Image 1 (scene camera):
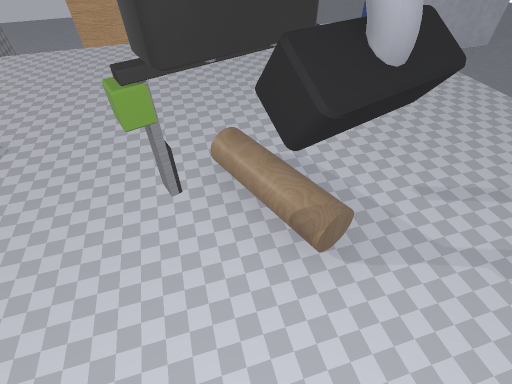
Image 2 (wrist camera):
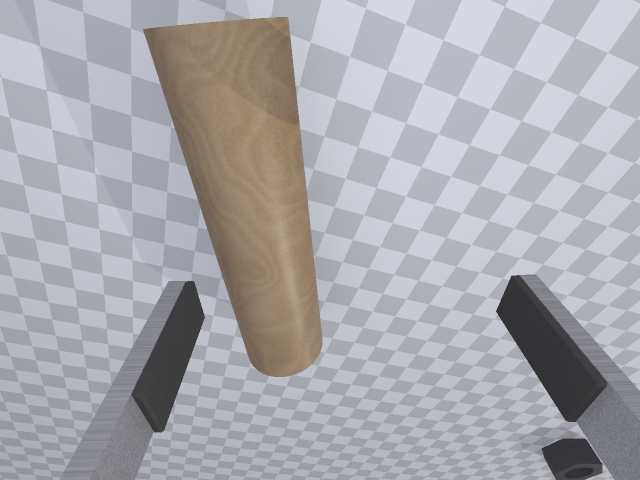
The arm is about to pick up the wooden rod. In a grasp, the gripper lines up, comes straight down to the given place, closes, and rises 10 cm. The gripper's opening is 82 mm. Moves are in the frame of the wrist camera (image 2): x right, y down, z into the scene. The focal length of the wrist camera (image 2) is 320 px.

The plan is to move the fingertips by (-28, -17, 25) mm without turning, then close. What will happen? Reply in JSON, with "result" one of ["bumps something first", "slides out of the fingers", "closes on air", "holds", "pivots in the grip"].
{"result": "holds"}
